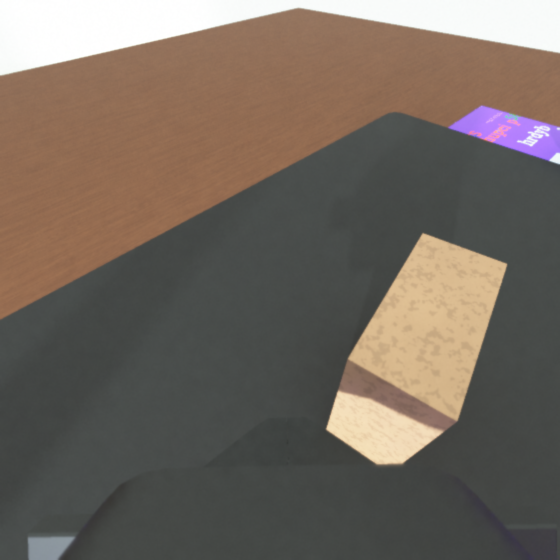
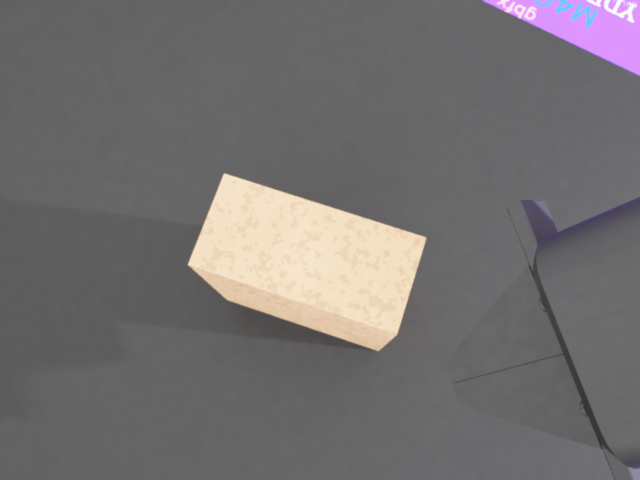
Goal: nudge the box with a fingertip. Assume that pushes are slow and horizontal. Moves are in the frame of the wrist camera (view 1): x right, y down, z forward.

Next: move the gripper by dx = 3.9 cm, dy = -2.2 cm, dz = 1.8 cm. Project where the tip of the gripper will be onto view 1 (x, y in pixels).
(375, 363)

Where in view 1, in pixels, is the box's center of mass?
(405, 356)

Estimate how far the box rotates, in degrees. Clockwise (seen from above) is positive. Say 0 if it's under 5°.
0

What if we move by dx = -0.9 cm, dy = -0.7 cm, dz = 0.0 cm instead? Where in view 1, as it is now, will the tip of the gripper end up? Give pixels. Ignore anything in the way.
(262, 415)

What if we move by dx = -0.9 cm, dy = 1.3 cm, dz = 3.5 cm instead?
(267, 425)

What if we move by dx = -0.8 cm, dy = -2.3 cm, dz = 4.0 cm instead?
(270, 351)

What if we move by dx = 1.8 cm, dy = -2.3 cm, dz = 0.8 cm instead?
(330, 368)

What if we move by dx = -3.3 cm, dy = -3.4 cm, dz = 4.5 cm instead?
(223, 327)

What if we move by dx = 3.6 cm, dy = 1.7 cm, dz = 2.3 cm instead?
(363, 446)

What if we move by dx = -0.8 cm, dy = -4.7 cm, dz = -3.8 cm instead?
(261, 326)
